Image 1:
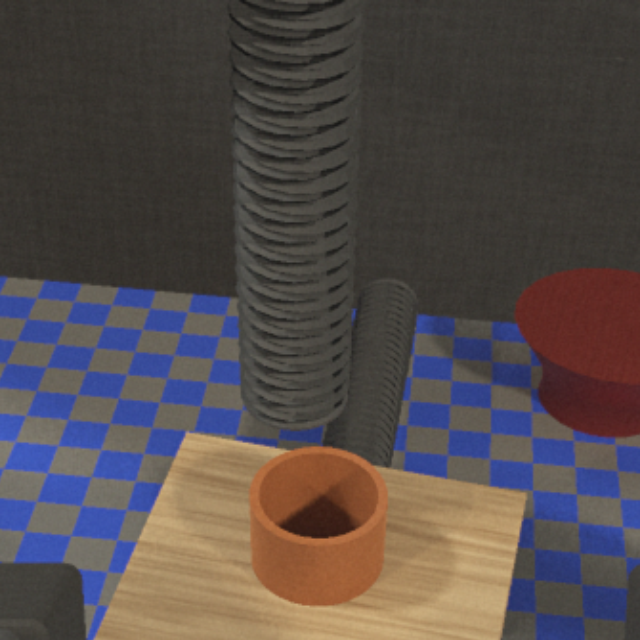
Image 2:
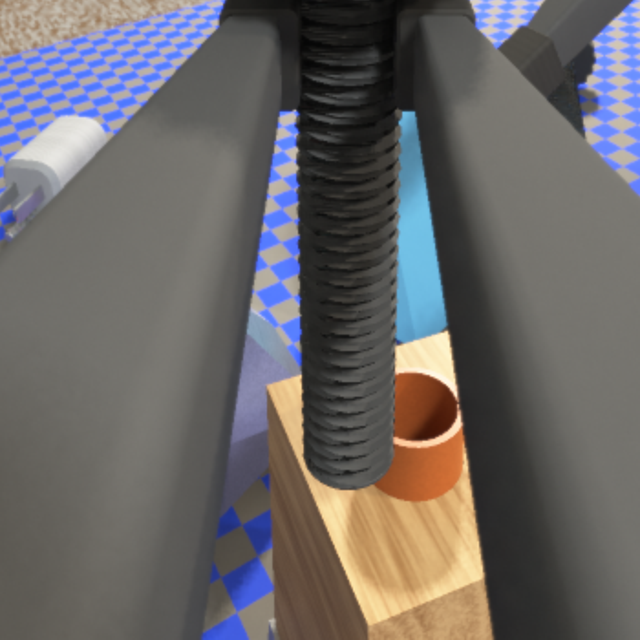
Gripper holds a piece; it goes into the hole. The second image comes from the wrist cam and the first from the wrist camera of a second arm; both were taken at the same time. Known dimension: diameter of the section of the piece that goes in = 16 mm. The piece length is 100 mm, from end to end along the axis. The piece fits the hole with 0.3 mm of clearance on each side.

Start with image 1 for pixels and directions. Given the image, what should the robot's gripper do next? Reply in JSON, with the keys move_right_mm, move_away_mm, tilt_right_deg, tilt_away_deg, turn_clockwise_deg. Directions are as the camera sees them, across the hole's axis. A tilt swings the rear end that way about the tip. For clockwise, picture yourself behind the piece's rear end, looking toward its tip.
{"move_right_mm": 3.5, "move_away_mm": -17.4, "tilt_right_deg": 0, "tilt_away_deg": 0, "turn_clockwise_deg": 0}
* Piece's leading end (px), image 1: (295, 397)
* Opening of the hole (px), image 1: (318, 494)
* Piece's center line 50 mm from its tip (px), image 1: (296, 74)
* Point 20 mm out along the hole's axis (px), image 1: (321, 382)
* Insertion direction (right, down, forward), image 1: [-0.04, 0.66, 0.75]
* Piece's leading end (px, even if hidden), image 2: (348, 453)
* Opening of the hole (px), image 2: (413, 405)
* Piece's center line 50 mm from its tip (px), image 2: (348, 198)
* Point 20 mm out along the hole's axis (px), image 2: (416, 315)
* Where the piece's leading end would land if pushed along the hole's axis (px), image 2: (348, 464)
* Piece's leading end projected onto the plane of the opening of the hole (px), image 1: (294, 409)

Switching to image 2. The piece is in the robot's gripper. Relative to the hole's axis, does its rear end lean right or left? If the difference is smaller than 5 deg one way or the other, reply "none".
none
